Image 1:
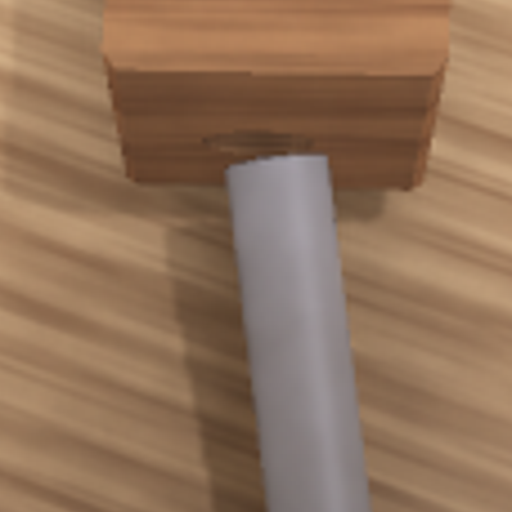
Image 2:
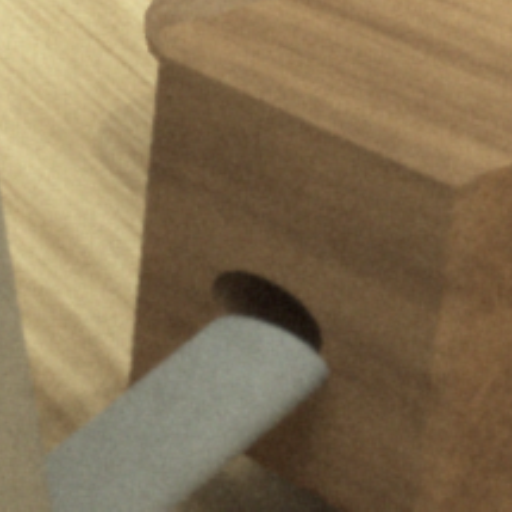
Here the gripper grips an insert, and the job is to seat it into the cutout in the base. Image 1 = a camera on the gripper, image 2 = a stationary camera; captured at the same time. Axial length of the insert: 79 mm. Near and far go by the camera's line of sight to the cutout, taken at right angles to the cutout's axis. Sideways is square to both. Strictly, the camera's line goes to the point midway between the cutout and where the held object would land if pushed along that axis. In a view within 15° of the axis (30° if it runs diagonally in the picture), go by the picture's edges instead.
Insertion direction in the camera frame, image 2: [0.79, -0.16, 0.59]
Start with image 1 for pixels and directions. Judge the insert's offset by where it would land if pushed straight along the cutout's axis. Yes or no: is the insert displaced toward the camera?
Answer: No
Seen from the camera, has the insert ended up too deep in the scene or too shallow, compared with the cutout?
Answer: Too deep
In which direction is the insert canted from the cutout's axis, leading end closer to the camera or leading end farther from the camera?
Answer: Closer
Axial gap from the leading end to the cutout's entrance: 0.9 mm
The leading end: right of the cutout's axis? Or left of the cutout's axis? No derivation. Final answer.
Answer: Right
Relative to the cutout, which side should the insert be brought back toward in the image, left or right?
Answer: Left
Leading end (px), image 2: (271, 349)
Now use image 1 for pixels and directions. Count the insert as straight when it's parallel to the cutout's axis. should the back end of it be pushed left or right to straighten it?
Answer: left
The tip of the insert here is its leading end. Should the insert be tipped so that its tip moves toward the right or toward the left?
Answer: Its tip should move toward the right.
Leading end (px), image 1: (275, 160)
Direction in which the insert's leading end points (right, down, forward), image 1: [-0.12, -0.99, 0.02]
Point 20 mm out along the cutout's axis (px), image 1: (247, 366)
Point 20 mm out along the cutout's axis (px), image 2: (38, 394)
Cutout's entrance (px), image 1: (259, 143)
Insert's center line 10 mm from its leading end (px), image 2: (179, 424)
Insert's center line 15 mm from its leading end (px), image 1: (297, 331)
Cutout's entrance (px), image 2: (266, 315)
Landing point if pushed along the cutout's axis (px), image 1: (276, 150)
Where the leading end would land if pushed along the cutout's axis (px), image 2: (280, 346)
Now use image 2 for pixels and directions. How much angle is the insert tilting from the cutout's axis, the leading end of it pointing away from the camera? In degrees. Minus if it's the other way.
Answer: 2
